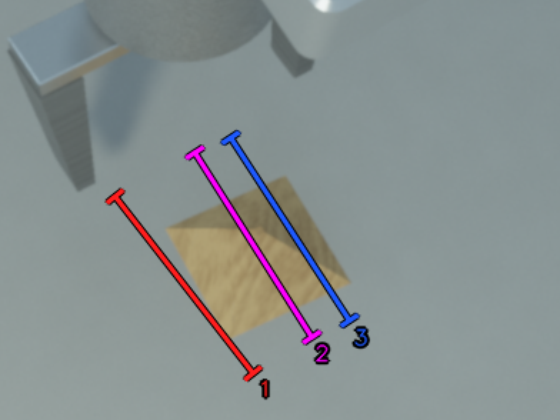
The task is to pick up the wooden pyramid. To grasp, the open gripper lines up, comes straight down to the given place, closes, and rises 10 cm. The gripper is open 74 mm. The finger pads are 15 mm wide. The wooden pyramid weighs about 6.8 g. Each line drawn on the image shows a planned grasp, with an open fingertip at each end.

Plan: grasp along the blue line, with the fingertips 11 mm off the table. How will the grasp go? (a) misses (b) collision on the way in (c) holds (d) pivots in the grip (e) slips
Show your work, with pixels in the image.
Open fingertips: (230, 137) and (349, 320)
Way in: clear.
The fingers overlap it by 4 mm from their tips.
They meet a corner or a slope.
That's too steep for friction to hold.
Answer: e
